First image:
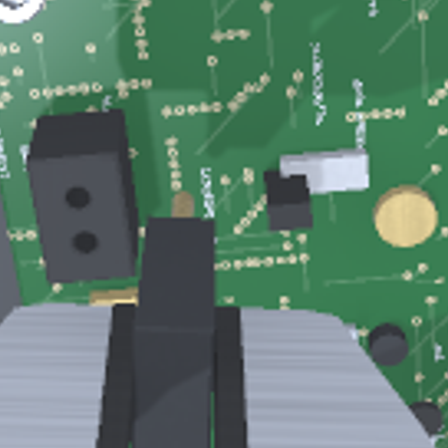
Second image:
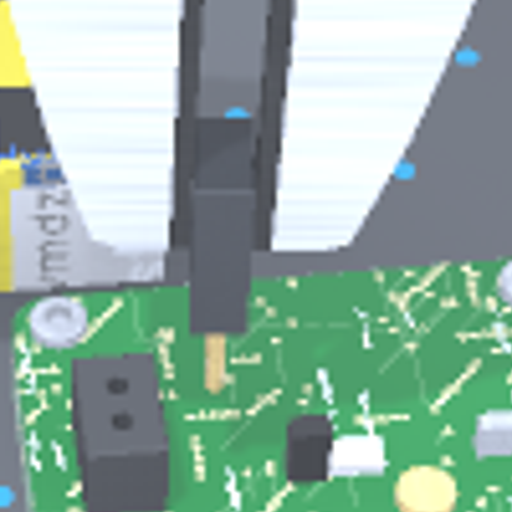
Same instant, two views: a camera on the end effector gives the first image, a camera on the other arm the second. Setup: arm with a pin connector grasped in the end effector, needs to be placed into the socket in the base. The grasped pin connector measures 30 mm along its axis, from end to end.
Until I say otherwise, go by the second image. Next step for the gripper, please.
Tilt the pin connector's tail end 3.6° toward the viewer, pivoting on its tip. Twist it 7.8° anticlockwise, as seen from its tail end. Shift the pin connector 1.00 cm to the left and 0.23 cm toward the viewer. Then guide it straight in.
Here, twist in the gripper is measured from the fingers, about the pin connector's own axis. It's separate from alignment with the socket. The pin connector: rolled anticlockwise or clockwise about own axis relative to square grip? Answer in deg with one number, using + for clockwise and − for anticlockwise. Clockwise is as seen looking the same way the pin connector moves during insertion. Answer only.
0.0
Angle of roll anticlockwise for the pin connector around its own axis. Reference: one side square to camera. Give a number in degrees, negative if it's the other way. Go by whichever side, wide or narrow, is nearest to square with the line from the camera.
2.2
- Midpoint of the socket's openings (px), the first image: (81, 222)
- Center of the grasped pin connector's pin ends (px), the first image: (182, 224)
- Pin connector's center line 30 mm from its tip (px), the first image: (172, 392)
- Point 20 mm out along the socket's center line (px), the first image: (62, 332)
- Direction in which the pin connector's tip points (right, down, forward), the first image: [0.01, -0.38, 0.93]
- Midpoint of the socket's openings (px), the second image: (120, 401)
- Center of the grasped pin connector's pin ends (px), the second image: (214, 368)
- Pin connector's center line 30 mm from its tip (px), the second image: (224, 155)
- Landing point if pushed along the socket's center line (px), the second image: (212, 389)
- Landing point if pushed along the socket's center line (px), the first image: (183, 207)
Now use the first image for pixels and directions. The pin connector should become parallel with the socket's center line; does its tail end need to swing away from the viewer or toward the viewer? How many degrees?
Away, 3.6°
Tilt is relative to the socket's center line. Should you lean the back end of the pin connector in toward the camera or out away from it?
away
